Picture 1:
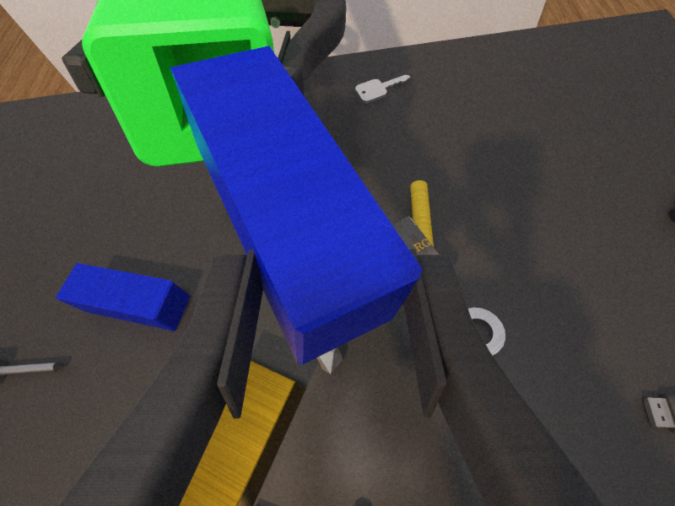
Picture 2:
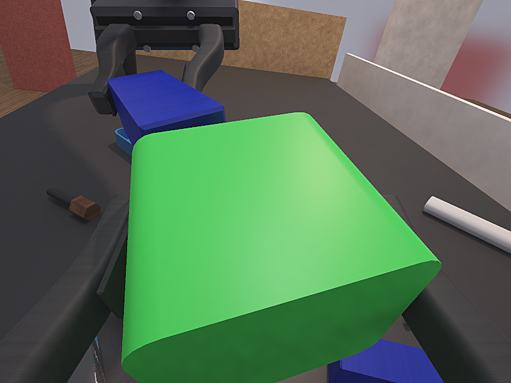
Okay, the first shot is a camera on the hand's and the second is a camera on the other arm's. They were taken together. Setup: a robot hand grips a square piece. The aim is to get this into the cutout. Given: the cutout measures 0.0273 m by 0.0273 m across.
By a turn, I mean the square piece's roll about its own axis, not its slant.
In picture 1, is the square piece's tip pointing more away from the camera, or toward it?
away

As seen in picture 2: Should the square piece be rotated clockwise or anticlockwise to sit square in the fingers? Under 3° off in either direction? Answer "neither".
clockwise
